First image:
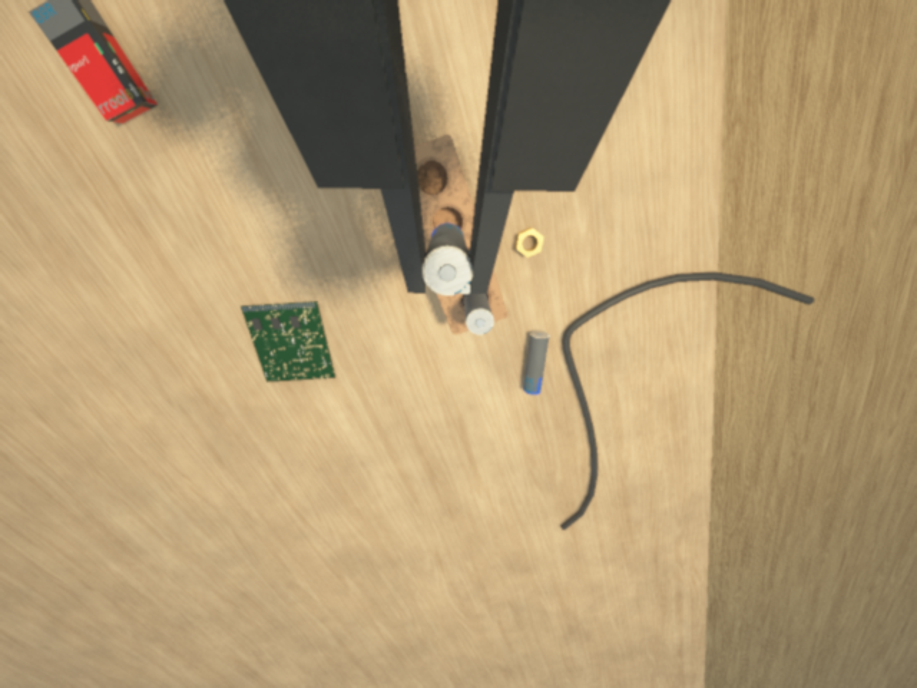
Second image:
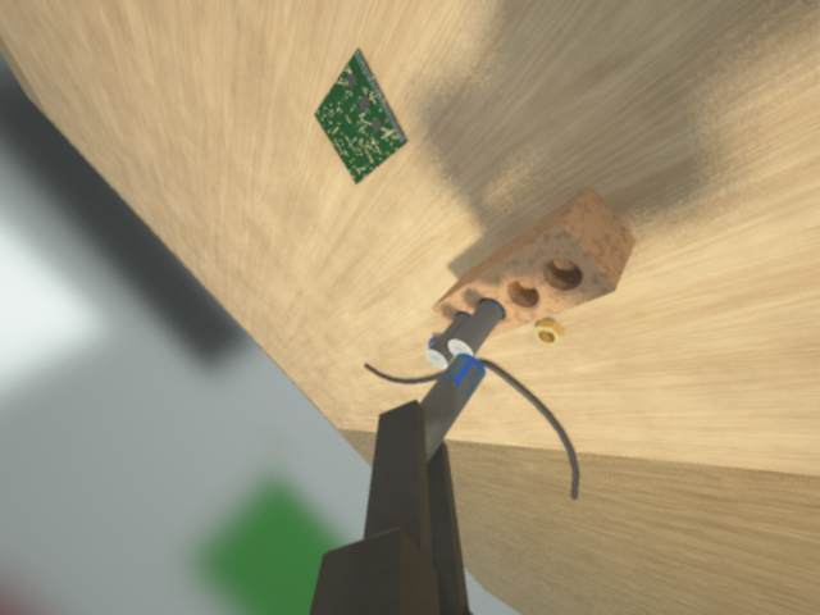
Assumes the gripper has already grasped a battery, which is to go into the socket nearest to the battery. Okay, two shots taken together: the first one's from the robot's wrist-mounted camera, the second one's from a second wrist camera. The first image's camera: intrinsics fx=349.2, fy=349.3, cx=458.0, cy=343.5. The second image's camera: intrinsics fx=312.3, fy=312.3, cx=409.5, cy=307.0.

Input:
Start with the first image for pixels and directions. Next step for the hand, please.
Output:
It's lined up and straight, so slide it straight in.
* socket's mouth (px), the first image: (448, 223)
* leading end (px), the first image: (447, 240)
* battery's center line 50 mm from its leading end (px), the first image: (447, 271)
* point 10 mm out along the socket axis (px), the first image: (448, 225)
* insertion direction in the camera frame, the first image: [-0.03, -0.44, 0.90]
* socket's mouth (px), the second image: (521, 296)
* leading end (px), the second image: (470, 365)
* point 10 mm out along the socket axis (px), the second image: (513, 307)
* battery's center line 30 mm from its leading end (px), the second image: (430, 421)
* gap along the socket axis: 0.0515 m
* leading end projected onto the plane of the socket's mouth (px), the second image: (519, 296)
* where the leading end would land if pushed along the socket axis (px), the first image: (447, 224)
